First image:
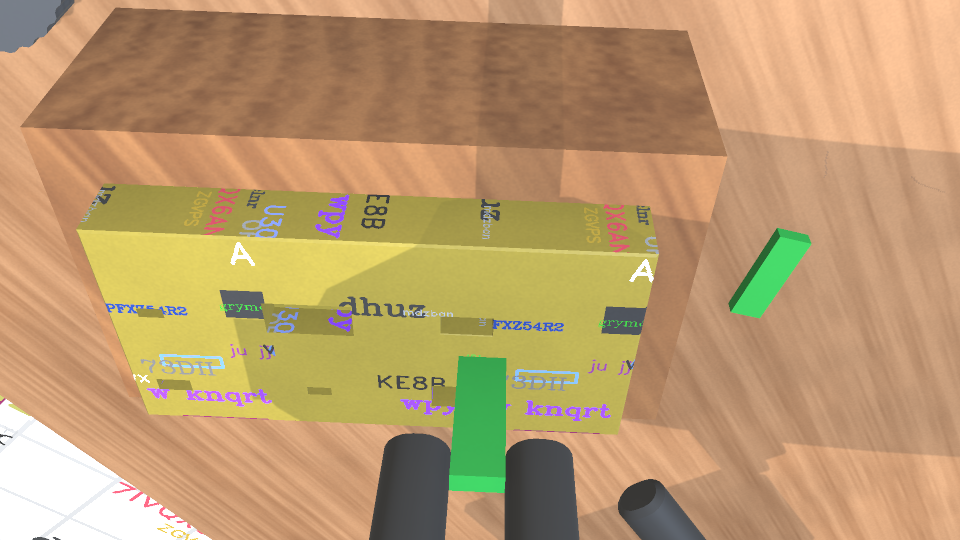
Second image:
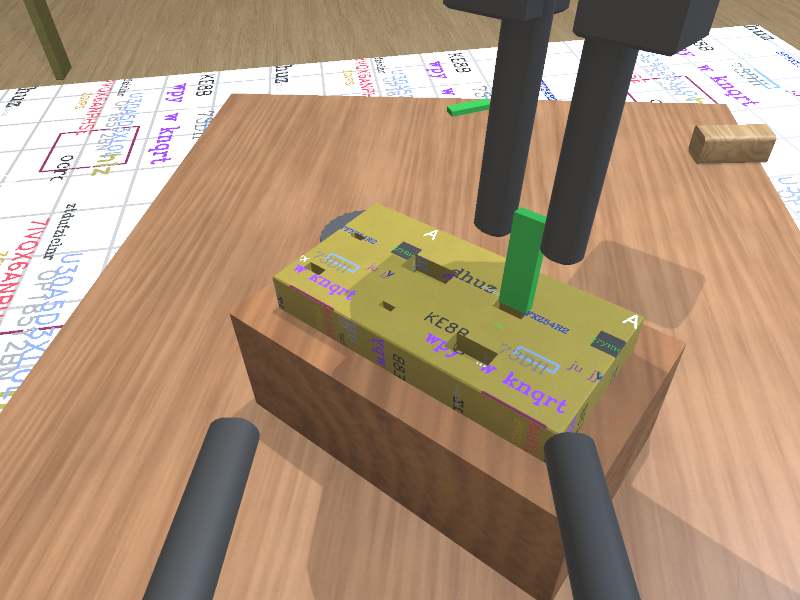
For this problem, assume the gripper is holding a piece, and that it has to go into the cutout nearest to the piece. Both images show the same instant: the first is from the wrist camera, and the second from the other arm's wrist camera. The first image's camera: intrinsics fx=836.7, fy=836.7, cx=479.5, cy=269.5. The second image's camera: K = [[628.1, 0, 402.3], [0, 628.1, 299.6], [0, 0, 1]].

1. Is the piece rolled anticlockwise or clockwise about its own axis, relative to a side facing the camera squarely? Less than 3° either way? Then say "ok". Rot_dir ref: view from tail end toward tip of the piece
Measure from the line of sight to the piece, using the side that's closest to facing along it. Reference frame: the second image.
clockwise
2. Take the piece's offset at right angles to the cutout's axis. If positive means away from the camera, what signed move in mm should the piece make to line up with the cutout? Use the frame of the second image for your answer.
+5.4 mm
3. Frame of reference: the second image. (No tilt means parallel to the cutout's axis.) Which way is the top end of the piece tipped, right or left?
It's tipped right.
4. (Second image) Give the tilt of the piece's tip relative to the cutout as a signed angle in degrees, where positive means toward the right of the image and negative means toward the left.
-3.5°
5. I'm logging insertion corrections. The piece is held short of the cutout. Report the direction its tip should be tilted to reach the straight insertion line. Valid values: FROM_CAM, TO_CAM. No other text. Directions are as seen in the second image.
FROM_CAM
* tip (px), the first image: [482, 364]
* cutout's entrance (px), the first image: [466, 326]
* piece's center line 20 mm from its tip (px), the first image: [479, 435]
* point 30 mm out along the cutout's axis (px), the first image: [458, 447]
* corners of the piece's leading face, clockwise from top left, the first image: [458, 356], [506, 358], [505, 372], [458, 370]
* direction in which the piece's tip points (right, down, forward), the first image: [0.03, -0.57, 0.82]
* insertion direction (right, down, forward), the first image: [0.03, -0.68, 0.74]
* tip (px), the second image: [515, 304]
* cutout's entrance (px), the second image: [510, 307]
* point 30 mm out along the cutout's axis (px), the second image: [519, 232]
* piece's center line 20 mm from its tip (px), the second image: [525, 249]
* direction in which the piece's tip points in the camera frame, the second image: [-0.05, 0.80, 0.59]
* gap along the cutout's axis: 0.0064 m
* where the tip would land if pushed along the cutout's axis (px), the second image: [513, 319]
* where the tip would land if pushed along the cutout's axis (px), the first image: [483, 341]
